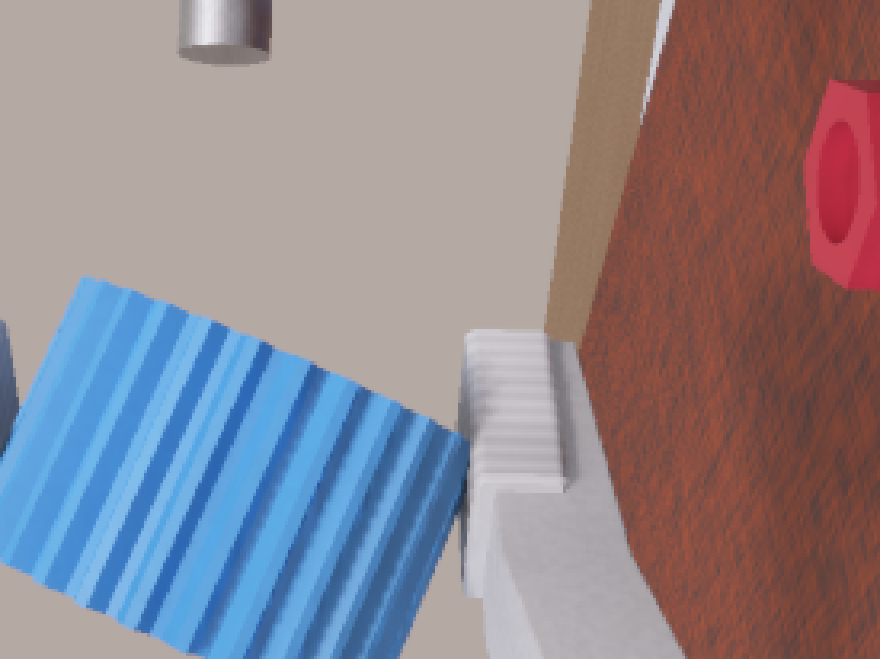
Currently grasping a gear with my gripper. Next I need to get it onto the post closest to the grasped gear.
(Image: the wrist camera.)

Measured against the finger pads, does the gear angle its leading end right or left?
right
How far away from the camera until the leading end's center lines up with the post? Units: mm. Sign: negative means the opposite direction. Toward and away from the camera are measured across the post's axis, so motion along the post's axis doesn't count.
0.6
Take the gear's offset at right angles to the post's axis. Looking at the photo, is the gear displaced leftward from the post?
No
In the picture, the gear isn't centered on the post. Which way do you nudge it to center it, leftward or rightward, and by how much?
Leftward, 5.8 mm
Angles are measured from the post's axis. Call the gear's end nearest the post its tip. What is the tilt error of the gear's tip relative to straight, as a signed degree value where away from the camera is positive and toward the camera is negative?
+2°
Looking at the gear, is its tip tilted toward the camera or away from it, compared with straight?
away
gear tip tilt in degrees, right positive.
22
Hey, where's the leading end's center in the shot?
(281, 366)
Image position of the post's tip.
(224, 55)
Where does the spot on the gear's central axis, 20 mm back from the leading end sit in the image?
(183, 591)
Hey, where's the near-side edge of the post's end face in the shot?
(223, 43)
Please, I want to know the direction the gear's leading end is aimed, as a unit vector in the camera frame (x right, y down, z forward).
[0.39, -0.91, 0.15]
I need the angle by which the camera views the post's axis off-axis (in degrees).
77°
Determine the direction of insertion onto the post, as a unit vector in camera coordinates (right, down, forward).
[0.03, -0.99, 0.12]
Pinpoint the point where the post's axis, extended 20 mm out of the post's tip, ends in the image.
(215, 286)
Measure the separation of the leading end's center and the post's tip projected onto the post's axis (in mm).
26.5 mm
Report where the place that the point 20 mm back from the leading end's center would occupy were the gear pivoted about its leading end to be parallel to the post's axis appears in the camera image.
(273, 610)
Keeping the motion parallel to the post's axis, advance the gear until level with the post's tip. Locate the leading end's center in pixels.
(291, 56)
